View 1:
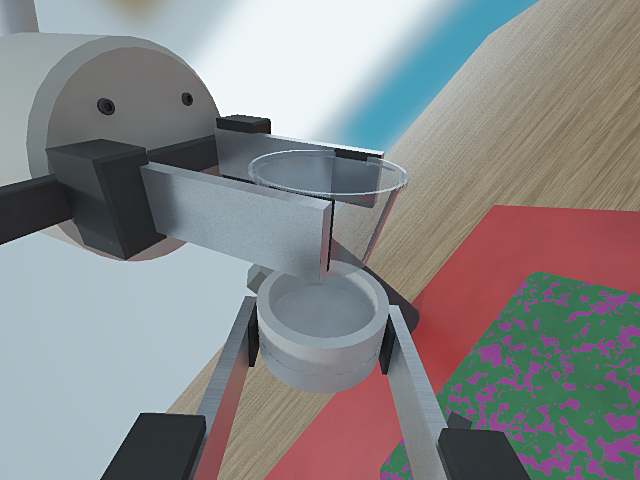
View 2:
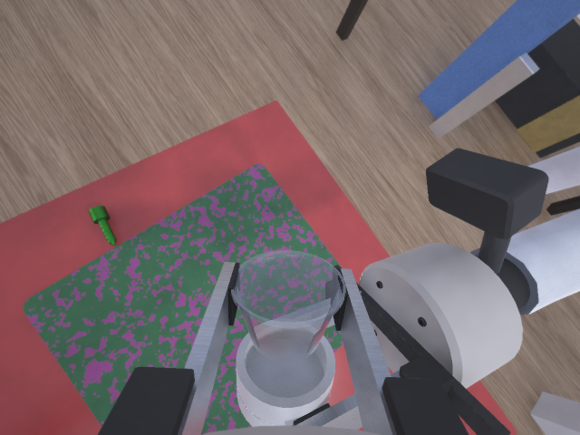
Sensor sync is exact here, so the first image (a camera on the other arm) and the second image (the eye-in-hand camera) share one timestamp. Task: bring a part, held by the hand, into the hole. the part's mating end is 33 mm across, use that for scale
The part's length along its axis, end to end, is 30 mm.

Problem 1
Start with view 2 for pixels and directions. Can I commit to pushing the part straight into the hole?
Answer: Yes. It's lined up and straight, so guide it straight in.
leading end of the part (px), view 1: (322, 249)
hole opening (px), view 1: (323, 295)
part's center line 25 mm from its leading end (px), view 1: (327, 182)
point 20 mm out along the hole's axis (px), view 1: (326, 251)
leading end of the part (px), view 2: (285, 330)
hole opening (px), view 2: (286, 355)
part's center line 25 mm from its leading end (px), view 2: (287, 288)
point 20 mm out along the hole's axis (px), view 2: (288, 326)
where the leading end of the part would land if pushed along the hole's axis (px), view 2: (283, 358)
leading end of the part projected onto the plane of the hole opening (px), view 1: (320, 291)
